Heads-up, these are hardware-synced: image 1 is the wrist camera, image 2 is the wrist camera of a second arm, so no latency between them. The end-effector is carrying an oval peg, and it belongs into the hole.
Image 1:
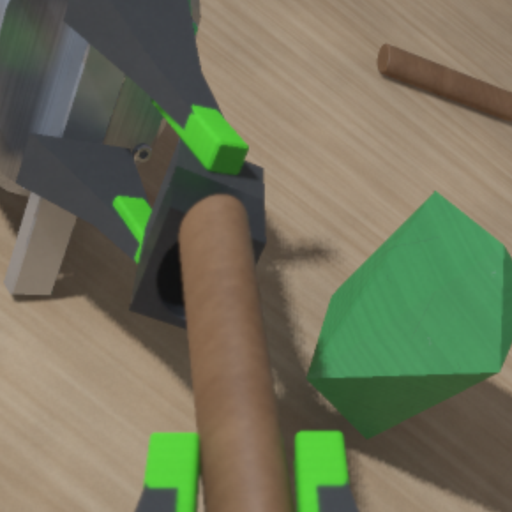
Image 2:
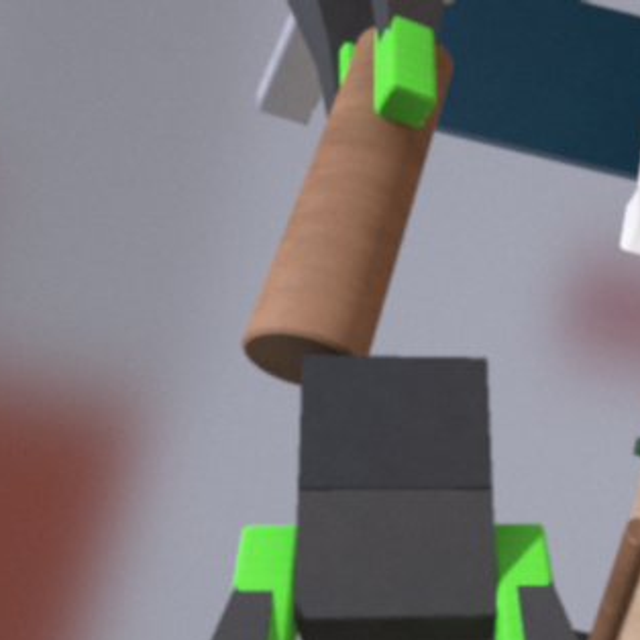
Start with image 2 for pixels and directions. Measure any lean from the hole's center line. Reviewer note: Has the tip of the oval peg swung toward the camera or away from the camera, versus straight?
The tip has swung 10.9° toward the camera.
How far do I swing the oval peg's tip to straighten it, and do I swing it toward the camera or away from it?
10.9°, away from the camera
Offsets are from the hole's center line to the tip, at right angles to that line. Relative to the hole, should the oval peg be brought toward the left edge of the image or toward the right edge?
It should be brought toward the right edge.
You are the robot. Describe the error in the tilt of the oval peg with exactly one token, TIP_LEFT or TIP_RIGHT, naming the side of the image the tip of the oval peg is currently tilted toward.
TIP_LEFT
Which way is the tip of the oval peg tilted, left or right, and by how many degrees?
Left, 12.2 degrees
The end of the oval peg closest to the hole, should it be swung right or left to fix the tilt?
It should be swung right.
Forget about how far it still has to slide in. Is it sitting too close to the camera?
Yes
